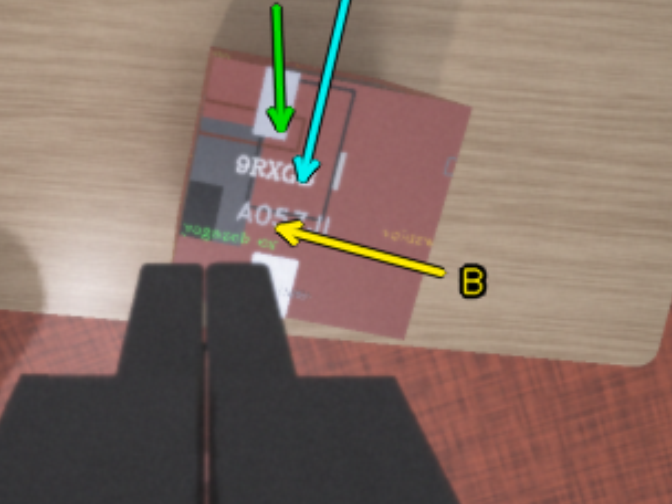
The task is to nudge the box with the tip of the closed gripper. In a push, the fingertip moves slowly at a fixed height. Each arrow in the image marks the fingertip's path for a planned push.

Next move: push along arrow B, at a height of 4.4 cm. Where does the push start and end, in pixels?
From (441, 272) to (279, 228)

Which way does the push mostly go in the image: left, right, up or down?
left

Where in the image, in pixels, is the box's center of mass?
(292, 170)

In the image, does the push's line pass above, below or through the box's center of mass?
Below it

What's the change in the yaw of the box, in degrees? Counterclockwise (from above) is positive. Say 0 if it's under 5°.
-43
